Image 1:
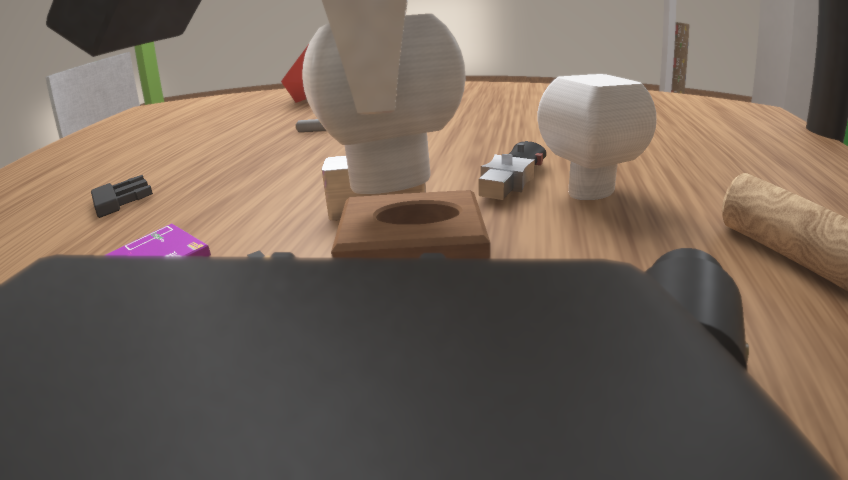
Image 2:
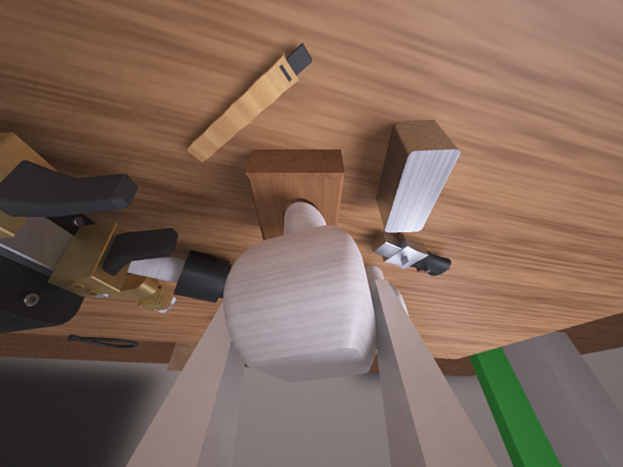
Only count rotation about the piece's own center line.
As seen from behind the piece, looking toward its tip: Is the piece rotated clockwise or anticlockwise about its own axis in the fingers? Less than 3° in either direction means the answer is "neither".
anticlockwise
